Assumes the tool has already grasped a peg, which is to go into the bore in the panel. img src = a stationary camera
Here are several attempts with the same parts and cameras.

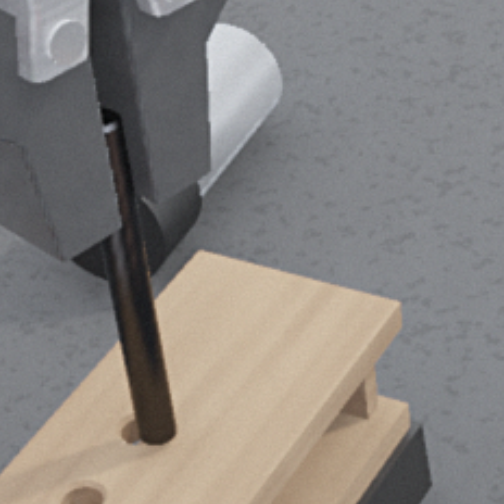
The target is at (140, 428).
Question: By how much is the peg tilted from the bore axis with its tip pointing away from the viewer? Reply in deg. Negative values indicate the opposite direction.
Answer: 0
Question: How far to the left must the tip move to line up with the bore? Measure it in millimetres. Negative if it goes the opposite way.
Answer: 2

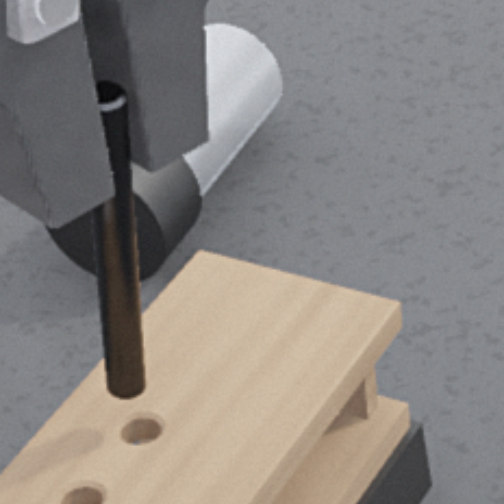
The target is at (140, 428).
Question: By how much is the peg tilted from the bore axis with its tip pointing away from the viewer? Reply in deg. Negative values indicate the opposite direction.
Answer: 8
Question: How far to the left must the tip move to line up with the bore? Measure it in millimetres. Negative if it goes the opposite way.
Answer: -1

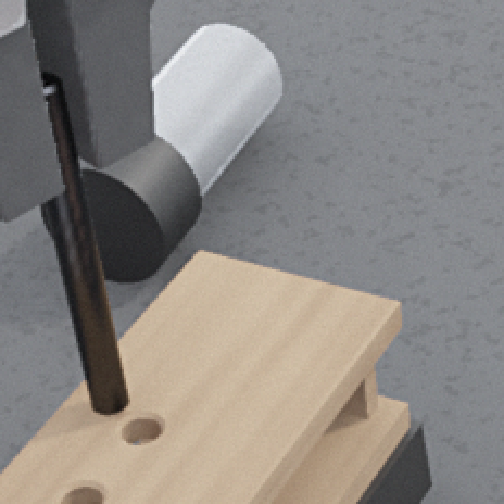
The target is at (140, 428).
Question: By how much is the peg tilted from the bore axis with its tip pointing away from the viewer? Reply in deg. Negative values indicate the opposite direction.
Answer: -3
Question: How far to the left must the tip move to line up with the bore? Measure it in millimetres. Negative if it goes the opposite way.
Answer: -3

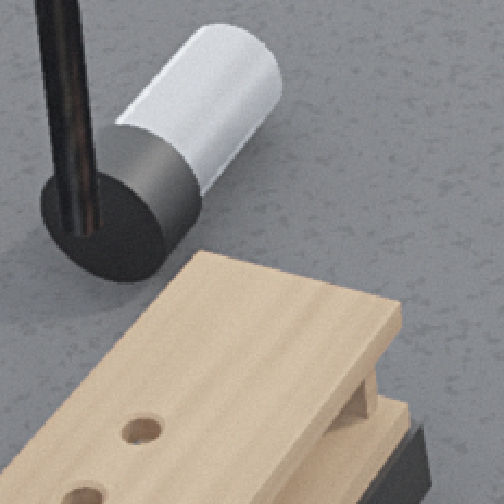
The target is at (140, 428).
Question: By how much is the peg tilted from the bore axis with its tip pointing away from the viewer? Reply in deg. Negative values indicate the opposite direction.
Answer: -4
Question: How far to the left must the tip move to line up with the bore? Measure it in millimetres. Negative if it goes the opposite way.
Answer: -2
